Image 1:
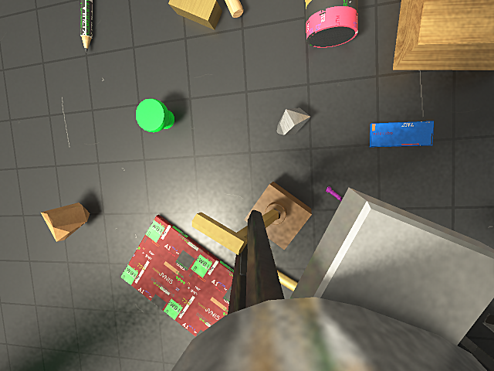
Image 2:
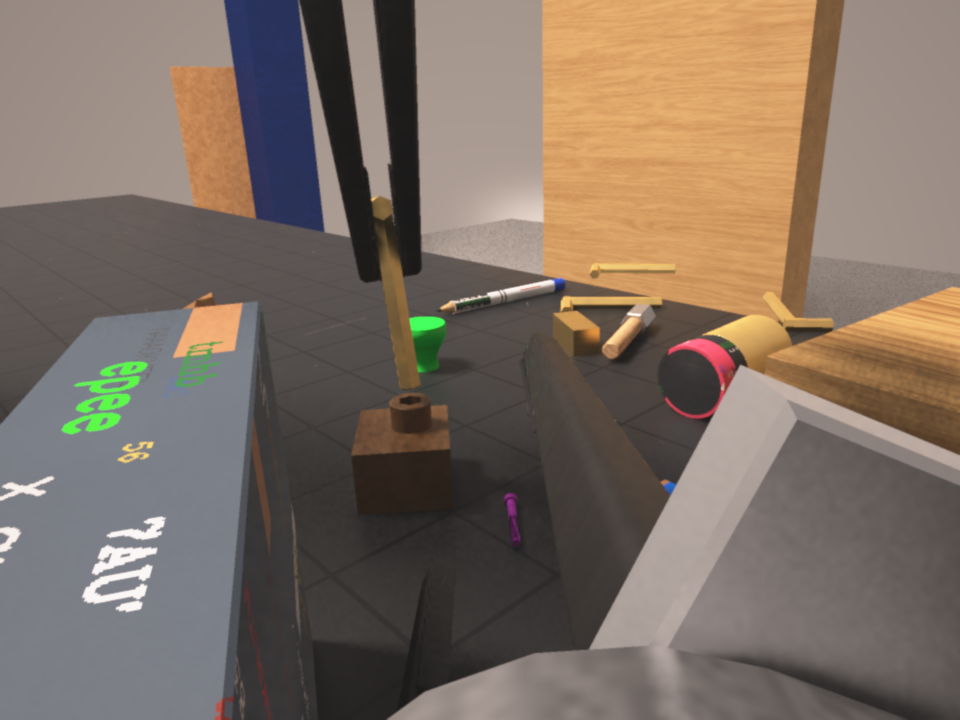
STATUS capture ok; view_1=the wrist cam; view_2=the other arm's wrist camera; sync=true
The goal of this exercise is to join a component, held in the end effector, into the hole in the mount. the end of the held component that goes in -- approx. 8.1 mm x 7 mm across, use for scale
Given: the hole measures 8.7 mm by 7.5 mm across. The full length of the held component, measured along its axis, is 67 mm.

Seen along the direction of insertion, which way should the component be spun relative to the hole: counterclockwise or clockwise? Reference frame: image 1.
It should be spun clockwise.

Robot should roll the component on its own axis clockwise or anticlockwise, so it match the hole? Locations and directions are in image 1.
clockwise

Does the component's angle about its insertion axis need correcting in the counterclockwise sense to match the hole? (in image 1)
No.

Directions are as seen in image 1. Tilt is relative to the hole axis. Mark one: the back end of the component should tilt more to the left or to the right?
right

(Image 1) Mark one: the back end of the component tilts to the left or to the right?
left

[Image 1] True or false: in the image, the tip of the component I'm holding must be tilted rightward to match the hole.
False

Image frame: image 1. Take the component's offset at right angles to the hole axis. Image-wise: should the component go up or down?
Down

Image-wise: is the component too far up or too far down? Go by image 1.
Too far up

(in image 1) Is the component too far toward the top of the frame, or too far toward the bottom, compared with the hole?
Too far toward the top
